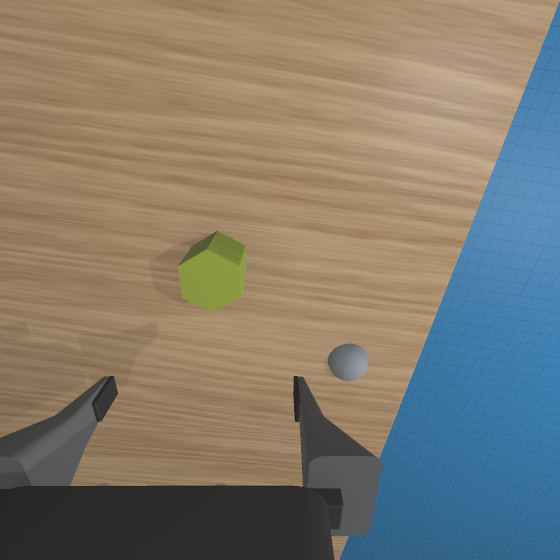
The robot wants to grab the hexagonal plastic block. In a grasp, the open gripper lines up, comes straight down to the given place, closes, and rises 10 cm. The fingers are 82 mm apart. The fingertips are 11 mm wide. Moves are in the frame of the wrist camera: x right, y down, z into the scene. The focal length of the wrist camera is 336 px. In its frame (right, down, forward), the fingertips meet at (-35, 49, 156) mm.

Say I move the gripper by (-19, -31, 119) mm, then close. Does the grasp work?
No.
